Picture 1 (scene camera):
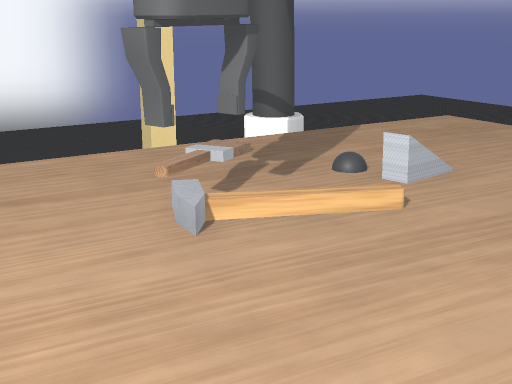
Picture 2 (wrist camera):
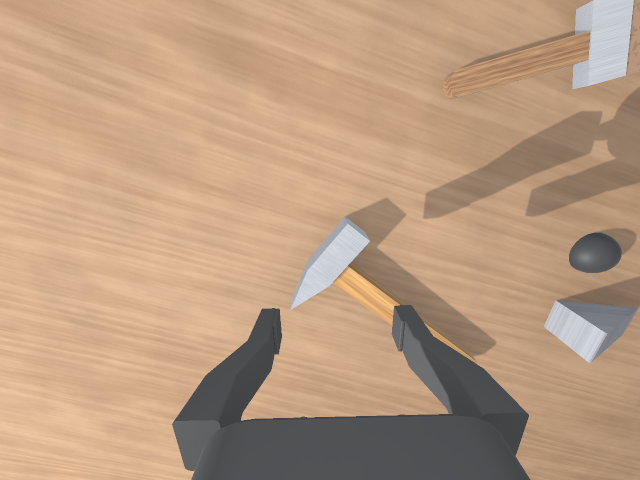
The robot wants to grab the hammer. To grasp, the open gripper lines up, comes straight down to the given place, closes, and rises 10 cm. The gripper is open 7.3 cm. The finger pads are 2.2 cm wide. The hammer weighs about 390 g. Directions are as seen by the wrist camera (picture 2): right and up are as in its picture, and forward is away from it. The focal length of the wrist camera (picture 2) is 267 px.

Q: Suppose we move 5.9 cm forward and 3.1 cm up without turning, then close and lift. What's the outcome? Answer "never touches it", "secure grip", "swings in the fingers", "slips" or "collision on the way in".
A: secure grip
